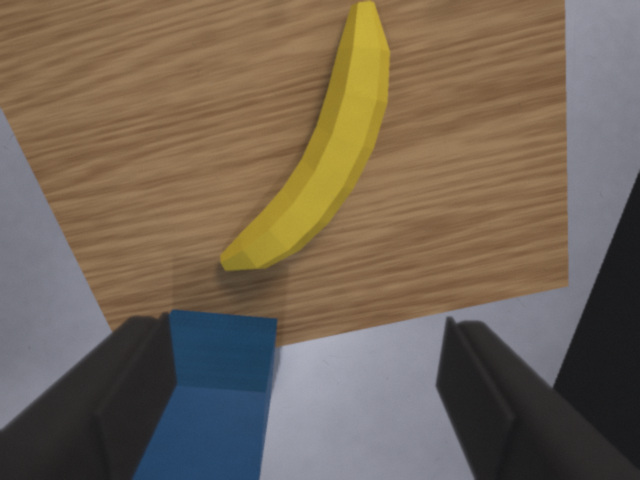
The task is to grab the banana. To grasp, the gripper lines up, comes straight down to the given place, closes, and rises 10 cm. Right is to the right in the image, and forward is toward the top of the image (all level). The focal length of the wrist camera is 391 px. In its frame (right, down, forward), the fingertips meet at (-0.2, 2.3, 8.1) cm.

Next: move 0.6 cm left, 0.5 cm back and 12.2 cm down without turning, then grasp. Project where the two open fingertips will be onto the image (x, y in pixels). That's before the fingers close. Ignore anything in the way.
(244, 208) and (354, 210)

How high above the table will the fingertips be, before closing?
0.7 cm

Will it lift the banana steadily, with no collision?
Yes.
